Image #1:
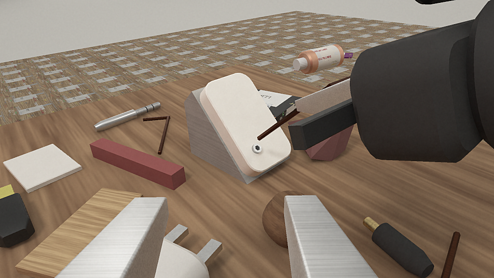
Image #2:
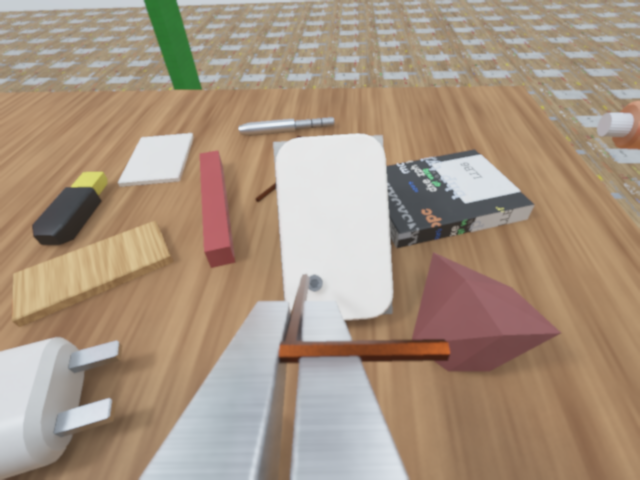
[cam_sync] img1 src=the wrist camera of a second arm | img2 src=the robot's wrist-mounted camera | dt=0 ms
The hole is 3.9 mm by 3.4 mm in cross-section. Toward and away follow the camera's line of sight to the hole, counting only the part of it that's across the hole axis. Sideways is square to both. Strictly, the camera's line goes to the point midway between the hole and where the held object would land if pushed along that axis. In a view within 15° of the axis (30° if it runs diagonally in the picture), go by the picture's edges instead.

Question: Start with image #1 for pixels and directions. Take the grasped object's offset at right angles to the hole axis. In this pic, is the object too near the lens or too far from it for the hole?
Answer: Too near

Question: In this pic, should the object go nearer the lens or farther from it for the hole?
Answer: Farther

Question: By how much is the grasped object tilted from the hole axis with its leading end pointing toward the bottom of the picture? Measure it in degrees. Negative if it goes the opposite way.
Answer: -0.8

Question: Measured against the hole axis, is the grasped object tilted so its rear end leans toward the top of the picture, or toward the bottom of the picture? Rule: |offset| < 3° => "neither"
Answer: neither

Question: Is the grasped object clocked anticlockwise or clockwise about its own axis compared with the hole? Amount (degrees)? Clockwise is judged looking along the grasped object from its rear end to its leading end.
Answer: Hard to tell from this view: probably between 12.0° clockwise and 16.0° anticlockwise. A closer look or another angle would help.

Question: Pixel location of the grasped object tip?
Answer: x=258, y=138

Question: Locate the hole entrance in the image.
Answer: x=257, y=147

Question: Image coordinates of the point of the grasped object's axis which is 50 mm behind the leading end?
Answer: x=306, y=104

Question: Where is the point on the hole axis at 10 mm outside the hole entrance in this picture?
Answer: x=265, y=142

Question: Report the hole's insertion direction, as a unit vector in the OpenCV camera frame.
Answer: [-0.48, 0.39, 0.79]

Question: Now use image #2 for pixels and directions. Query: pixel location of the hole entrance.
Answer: x=314, y=283

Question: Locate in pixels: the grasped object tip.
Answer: x=305, y=277

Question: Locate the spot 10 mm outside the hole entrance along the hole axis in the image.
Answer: x=314, y=288

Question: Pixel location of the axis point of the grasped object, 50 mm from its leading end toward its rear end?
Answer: x=297, y=316

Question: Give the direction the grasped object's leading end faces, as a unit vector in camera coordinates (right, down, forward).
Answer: [-0.01, -0.06, 1.00]

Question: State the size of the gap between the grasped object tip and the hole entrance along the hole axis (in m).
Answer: 0.0104 m

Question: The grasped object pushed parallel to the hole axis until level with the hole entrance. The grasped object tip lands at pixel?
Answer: x=305, y=273

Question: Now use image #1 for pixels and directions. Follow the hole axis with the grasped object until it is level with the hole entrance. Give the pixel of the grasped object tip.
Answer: x=251, y=144
